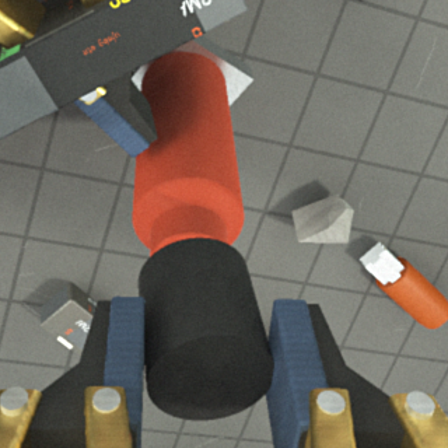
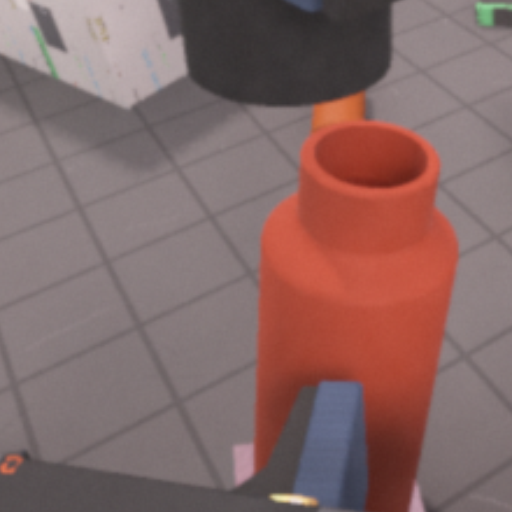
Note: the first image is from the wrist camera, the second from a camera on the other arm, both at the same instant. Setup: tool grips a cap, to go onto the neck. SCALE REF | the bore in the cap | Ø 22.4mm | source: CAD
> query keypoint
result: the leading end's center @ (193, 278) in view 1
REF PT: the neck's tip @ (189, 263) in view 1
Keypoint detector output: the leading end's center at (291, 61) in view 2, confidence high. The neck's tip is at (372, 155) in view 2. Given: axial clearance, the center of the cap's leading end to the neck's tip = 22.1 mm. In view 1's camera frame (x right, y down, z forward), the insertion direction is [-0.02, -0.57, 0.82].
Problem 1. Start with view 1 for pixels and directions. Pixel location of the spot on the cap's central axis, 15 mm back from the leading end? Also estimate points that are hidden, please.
(202, 329)
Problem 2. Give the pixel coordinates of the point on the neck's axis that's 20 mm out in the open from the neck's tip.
(192, 322)
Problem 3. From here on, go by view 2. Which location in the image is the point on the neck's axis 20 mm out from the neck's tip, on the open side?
(384, 41)
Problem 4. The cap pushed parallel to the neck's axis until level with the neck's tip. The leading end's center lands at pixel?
(284, 198)
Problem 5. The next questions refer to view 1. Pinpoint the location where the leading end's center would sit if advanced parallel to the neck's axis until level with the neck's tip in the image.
(190, 214)
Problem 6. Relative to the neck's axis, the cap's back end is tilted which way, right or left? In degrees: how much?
6° right
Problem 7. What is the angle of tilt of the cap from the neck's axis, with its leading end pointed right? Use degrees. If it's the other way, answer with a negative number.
-6
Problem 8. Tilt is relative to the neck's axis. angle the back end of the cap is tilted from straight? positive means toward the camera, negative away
+2°
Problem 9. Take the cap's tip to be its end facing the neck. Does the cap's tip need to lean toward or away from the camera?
It needs to lean toward the camera.
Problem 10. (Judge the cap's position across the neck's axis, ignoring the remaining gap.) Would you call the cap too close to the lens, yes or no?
Yes
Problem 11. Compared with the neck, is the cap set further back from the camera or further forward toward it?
Further forward
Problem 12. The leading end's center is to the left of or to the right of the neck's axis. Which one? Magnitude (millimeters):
0.7 mm right
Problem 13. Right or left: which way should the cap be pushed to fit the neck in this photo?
It should be pushed to the left.
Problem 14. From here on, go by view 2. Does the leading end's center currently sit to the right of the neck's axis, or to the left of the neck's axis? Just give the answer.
Left
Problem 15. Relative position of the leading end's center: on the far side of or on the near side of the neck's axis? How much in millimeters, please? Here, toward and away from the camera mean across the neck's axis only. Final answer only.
13.0 mm to the near side
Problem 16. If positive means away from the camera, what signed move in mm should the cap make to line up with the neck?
+13.0 mm
